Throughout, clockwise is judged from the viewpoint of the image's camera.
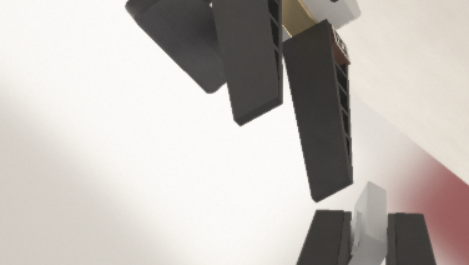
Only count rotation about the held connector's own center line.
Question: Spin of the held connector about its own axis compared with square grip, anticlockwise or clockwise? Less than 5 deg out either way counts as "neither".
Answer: Clockwise
